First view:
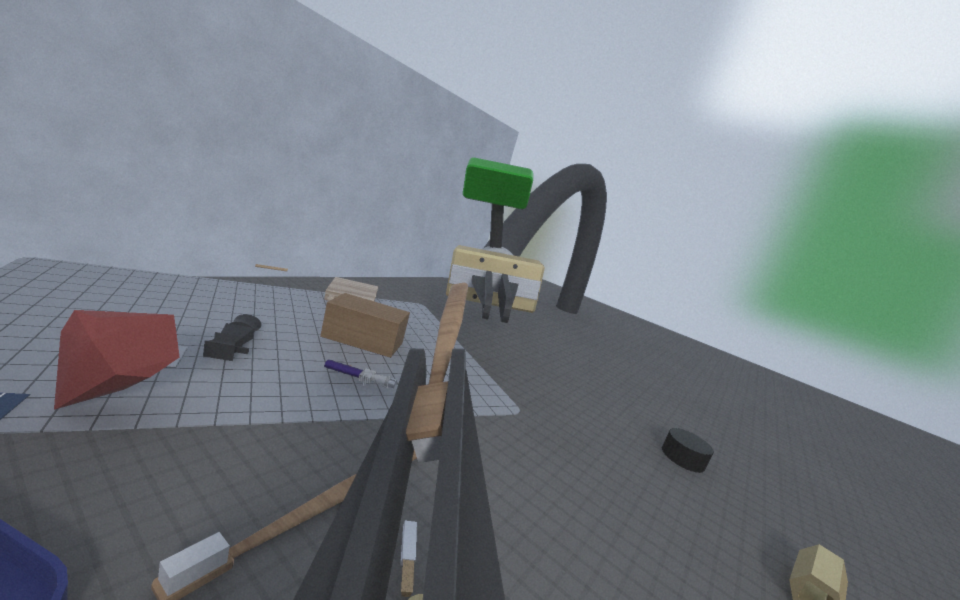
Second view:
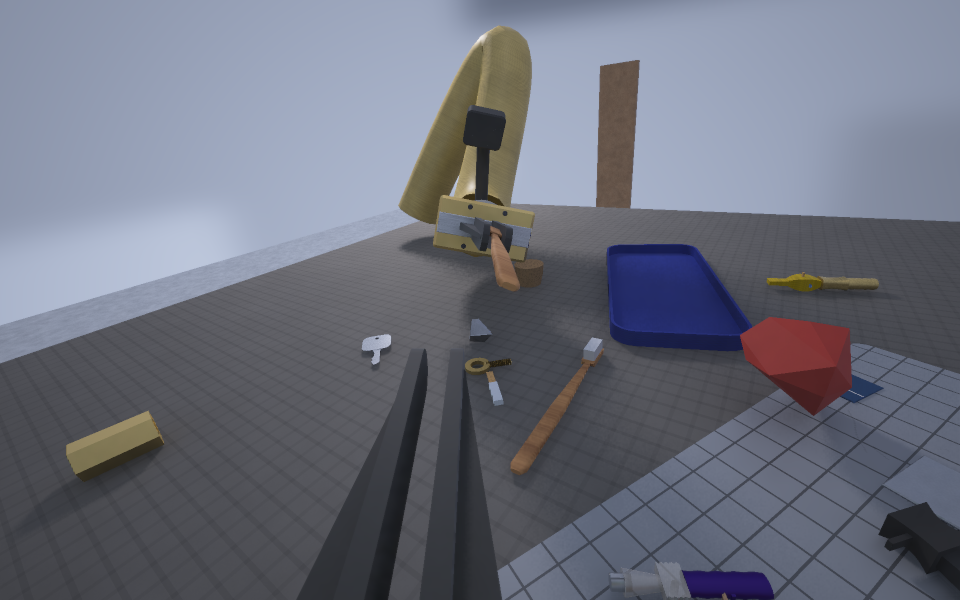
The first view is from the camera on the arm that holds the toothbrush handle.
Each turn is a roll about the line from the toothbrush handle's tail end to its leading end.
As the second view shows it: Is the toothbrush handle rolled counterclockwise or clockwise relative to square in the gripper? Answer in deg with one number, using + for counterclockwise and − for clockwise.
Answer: -12
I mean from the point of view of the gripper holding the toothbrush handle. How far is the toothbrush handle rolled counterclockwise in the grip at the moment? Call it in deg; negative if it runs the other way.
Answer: 12
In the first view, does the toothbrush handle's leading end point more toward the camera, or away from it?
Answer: away
